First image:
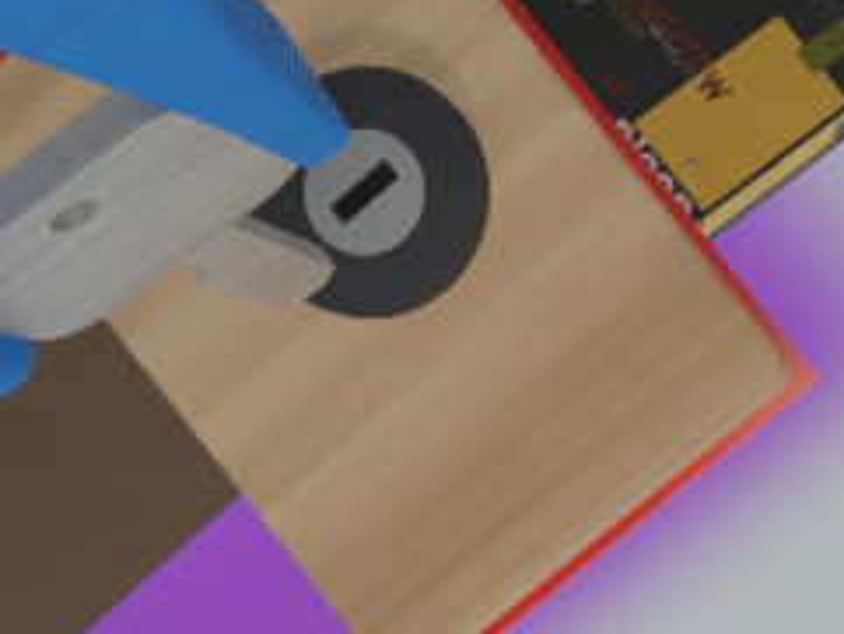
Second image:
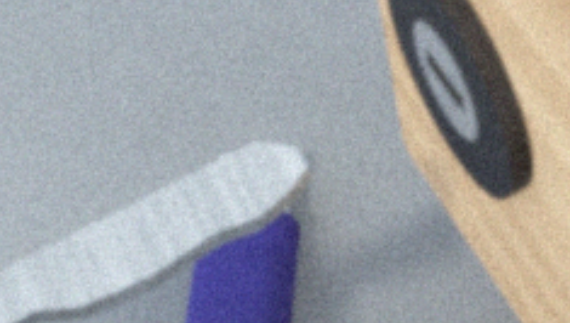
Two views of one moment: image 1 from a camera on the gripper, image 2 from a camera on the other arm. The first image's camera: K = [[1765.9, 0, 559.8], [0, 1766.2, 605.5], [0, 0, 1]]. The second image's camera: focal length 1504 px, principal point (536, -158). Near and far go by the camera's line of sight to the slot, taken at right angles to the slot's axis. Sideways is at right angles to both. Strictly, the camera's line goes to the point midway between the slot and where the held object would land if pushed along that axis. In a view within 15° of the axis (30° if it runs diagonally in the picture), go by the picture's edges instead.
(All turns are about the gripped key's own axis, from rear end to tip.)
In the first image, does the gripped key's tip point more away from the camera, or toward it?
Away
